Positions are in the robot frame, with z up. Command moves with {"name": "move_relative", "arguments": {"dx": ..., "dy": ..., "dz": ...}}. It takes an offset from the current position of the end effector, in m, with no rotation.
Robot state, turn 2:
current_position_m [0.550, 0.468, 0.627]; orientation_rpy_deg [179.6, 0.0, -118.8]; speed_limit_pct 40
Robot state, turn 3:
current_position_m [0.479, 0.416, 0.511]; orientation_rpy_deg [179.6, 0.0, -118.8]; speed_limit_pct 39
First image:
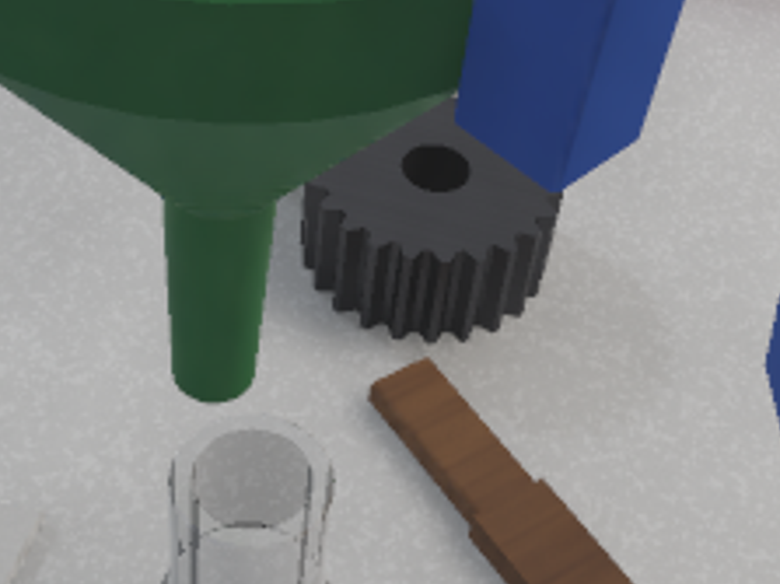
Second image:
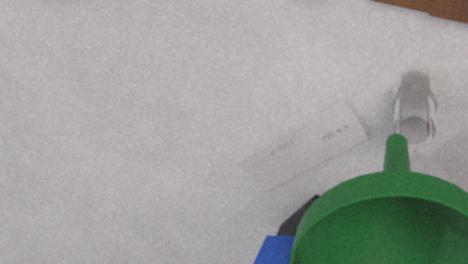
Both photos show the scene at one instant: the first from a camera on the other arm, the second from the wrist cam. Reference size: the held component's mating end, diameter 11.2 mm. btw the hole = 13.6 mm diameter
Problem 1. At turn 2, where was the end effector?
[0.550, 0.468, 0.627]

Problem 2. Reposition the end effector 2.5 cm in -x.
{"name": "move_relative", "arguments": {"dx": -0.025, "dy": 0.000, "dz": 0.000}}

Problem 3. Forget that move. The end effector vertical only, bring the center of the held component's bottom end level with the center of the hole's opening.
{"name": "move_relative", "arguments": {"dx": 0.000, "dy": 0.000, "dz": -0.012}}
